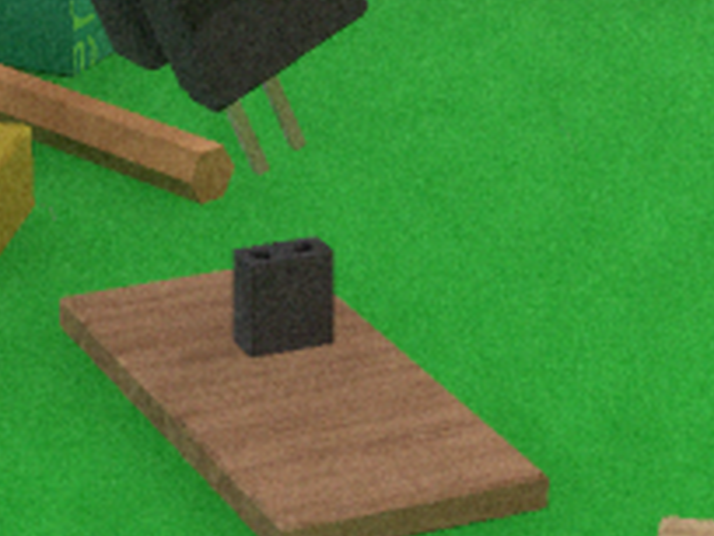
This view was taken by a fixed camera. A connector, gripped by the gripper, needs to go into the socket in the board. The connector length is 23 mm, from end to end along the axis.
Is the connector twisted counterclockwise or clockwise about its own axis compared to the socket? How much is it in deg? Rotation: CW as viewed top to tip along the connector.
Unclear from this view: probably between 16 degrees clockwise and 12 degrees counterclockwise. I'd look again from closer, or from another side.
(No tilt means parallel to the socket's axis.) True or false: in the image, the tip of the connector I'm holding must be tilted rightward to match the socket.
False
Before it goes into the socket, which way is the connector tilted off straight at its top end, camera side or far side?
Camera side
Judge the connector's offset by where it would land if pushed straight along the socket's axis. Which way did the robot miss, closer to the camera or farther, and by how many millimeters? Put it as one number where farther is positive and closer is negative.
+3 mm
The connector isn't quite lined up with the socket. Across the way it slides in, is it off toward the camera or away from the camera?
away
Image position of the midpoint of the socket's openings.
[284, 250]
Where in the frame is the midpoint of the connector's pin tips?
[280, 158]
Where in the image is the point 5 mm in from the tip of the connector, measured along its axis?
[263, 120]
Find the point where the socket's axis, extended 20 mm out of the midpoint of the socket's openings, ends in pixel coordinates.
[284, 76]
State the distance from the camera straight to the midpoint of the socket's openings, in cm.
33.3 cm
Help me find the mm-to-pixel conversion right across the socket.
9.0
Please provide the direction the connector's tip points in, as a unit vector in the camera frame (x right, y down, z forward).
[0.37, 0.71, 0.60]
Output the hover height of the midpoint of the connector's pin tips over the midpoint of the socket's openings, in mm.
10
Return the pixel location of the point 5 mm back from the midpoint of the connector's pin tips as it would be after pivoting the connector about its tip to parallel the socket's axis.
[280, 114]
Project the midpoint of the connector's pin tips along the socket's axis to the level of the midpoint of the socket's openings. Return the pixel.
[279, 240]
